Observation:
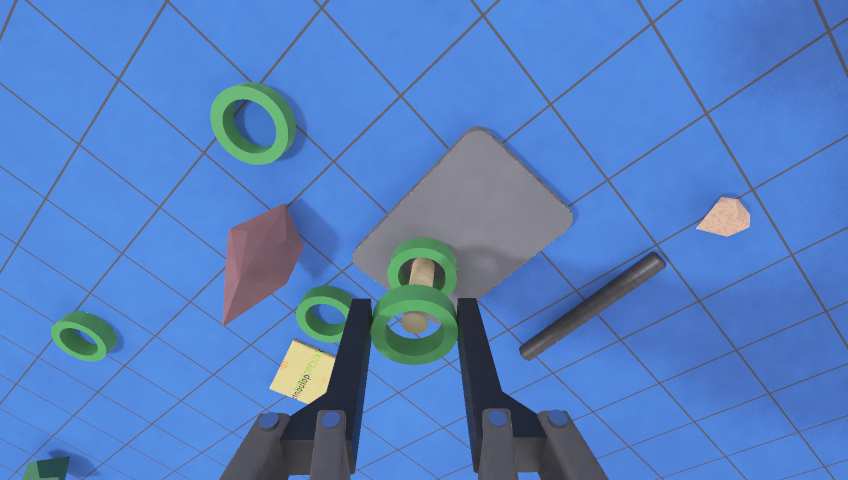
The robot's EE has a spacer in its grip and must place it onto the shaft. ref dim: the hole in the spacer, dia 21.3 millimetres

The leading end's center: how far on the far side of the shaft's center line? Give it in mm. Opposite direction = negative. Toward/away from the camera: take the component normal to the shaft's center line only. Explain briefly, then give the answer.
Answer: Leading end at [414, 317], shaft at [414, 323]
Gap along the axis ≈ 1.7 mm
Pushed straight on, it lands at [415, 314]
Its miss has a component of 9.7 px toward the camera
Scale that way ≈ 2.02 px/mm
Offset = 9.7 / 2.02 = 4.8 mm
Final answer: -4.8
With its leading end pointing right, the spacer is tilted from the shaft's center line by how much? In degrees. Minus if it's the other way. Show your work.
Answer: Leading end at [414, 317]
10 mm back along its center line: [414, 336]
If it were straight, that would be at [411, 336]
The difference has a component of 3.1 px right
At about 2.87 px/mm, that's 3.1 / 2.87 = 1.1 mm
Its tail end leans asin(1.1 / 10) = 6° that way, so its leading end points left
Final answer: -6
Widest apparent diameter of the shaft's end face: 27 px
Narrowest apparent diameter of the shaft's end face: 20 px
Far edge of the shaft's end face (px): [413, 333]
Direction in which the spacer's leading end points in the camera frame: [-0.02, -0.51, 0.86]
